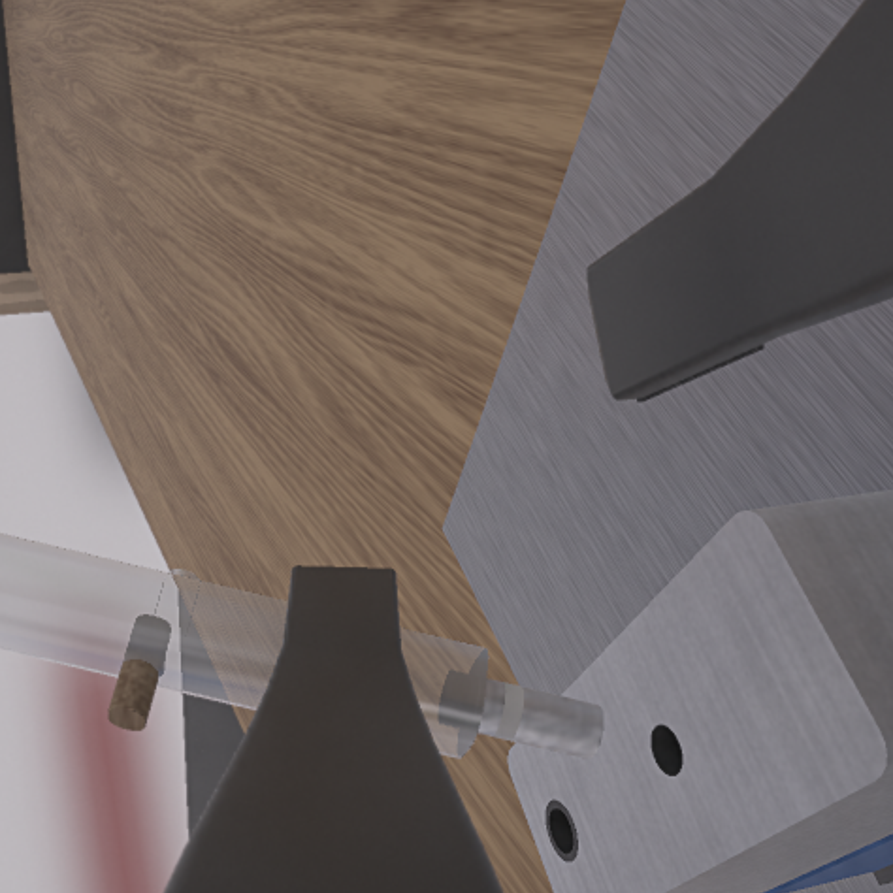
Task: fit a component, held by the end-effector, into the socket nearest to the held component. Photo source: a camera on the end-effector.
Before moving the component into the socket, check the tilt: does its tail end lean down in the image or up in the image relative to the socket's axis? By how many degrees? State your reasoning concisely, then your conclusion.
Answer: Tip at (594, 732)
50 mm back along its center line: (148, 626)
If it were straight, that would be at (141, 820)
The difference has a component of 197.2 px up in the image
At about 9.7 px/mm, that's 197.2 / 9.7 = 20.3 mm
Its tail end leans asin(20.3 / 50) = 24° that way, so its tip points down in the image
So: up, 24°
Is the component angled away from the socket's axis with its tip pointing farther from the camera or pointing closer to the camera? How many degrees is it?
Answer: closer, 9°
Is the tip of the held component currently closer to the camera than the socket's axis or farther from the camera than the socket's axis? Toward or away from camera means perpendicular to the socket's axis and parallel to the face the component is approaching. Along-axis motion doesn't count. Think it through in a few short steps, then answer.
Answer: Tip at (594, 732), socket at (666, 750)
Gap along the axis ≈ 14.5 mm
Pushed straight in, it lands at (708, 709)
Its miss has a component of 52.1 px closer to the camera
Scale that way ≈ 5.04 px/mm
Offset = 52.1 / 5.04 = 10.3 mm
So: closer
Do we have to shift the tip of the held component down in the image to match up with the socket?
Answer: yes
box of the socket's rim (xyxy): [650, 724, 682, 776]
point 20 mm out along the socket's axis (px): (516, 780)
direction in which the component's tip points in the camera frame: [0.97, 0.23, -0.02]
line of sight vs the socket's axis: 58°
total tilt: 26°
